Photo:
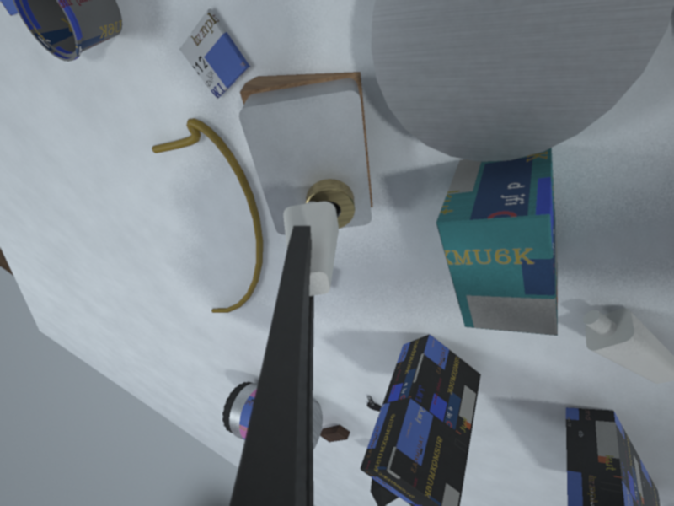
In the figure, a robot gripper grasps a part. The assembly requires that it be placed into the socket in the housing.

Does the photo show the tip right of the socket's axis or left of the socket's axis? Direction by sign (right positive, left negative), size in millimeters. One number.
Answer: -7.6
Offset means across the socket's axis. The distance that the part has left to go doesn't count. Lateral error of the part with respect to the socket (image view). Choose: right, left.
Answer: Left
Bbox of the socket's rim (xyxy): [319, 202, 340, 219]
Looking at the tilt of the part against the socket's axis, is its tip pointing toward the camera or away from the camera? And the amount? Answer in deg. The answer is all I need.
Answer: Toward, 1°
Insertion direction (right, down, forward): [0.00, -0.66, 0.75]
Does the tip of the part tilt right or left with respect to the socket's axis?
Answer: Left
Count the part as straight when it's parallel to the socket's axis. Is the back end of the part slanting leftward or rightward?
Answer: It slants rightward.
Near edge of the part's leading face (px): (312, 200)
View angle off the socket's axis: 34°
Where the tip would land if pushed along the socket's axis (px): (312, 204)
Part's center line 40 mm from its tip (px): (310, 279)
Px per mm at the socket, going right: 2.4
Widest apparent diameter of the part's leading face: 19 px
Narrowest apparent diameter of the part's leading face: 15 px
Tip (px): (311, 208)
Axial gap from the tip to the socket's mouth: 2.9 mm
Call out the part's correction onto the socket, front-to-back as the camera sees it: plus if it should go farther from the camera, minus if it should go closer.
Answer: +2.5 mm
